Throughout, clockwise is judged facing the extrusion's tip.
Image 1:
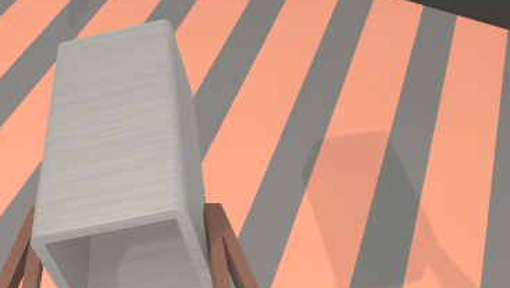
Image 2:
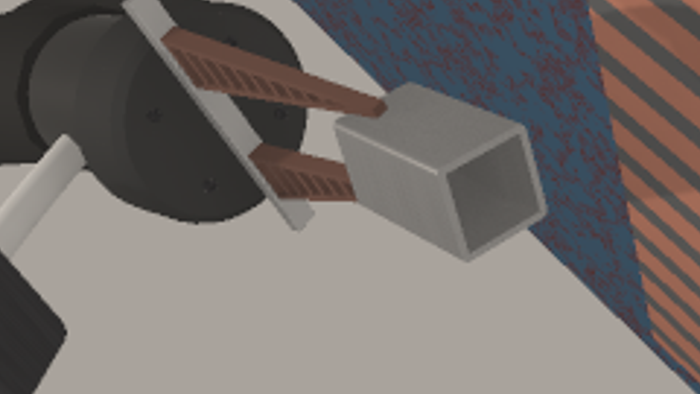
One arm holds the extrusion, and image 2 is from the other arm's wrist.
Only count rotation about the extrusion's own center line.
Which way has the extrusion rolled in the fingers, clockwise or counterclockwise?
clockwise

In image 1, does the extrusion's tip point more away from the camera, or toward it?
away
